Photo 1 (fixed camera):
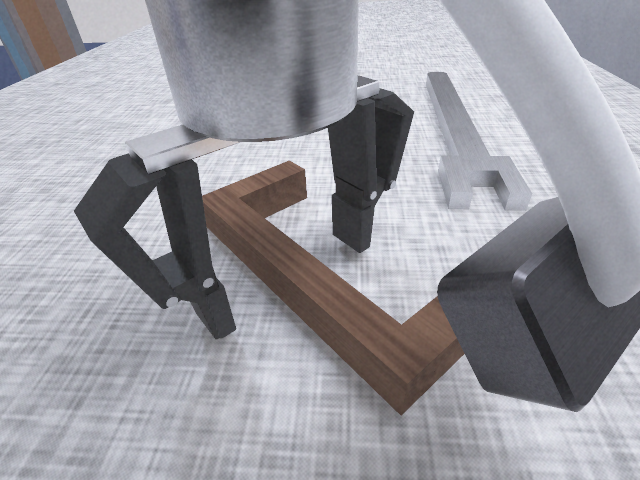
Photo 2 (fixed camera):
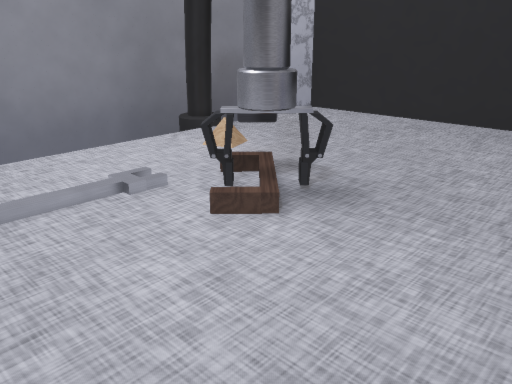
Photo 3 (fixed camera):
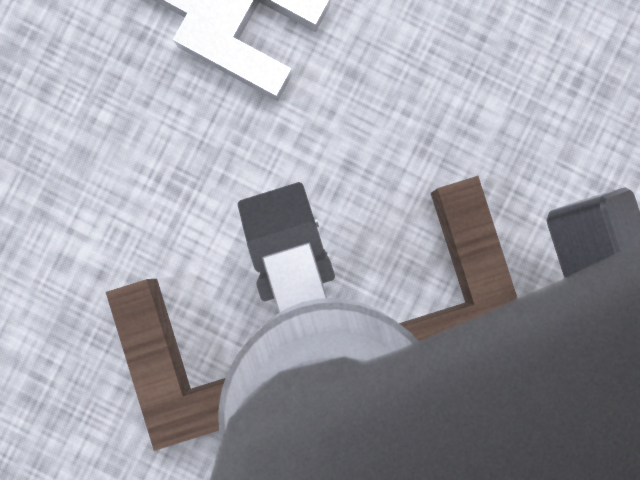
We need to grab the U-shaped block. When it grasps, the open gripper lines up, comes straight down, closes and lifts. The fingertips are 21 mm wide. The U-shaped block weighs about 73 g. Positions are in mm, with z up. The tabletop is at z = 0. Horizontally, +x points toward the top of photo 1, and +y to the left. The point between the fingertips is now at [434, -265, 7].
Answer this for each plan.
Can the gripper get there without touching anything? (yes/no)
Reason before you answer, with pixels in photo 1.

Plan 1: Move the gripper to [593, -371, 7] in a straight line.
Path of the gripper's tip: [290, 276] to [424, 142]
Height above the table: 7 mm to 7 mm
After 31 mm, a finger hits the U-shaped block at [254, 265].
Answer: no
